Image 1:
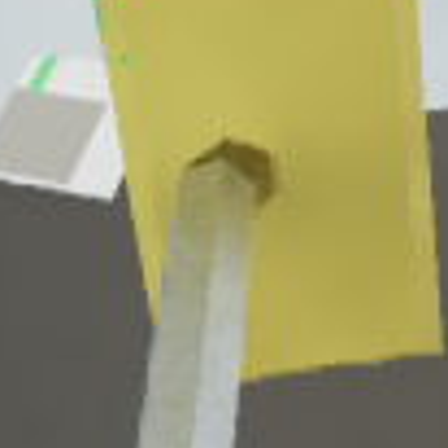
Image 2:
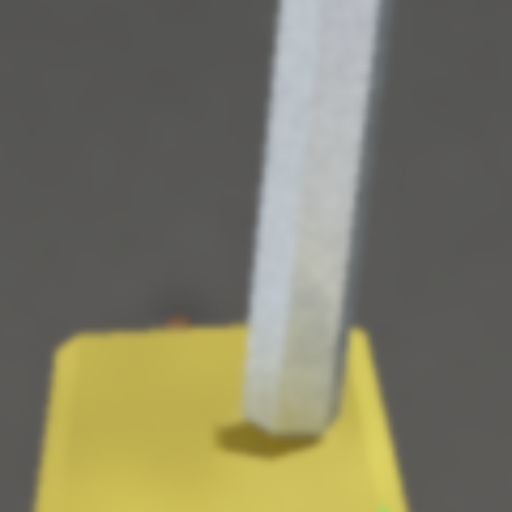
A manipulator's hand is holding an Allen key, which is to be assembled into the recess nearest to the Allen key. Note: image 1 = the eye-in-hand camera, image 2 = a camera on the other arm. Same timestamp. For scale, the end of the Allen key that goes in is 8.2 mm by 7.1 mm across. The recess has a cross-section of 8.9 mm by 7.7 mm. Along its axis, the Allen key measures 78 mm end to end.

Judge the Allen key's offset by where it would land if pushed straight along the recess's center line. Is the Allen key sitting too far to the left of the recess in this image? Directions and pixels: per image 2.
No
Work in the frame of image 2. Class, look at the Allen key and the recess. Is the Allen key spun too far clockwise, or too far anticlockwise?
clockwise
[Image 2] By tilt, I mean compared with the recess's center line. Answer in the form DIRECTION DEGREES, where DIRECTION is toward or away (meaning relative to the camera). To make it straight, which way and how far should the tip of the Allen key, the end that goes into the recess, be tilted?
away 2
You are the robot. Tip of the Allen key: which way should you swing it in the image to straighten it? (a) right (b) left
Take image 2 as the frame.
a
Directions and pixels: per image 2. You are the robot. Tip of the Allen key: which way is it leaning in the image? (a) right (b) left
b
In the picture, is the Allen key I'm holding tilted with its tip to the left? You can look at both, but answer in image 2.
Yes
